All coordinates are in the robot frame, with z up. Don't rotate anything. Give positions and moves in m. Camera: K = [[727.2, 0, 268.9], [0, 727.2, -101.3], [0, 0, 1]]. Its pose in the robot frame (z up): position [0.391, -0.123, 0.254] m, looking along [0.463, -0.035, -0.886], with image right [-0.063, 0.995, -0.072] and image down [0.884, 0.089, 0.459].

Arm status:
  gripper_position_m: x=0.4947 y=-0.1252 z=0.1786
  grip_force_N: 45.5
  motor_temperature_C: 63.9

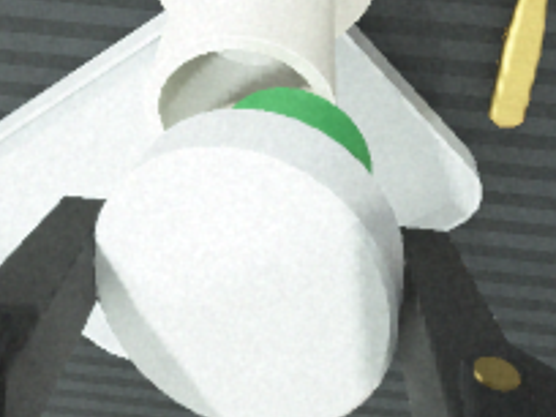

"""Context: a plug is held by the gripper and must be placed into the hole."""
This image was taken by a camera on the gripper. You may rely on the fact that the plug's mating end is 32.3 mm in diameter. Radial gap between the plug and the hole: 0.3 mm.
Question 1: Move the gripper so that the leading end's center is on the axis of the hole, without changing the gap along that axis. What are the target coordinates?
x=0.4947 y=-0.1363 z=0.1786
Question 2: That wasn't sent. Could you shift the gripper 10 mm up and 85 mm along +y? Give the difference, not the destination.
x=0.0000 y=0.0850 z=0.0100
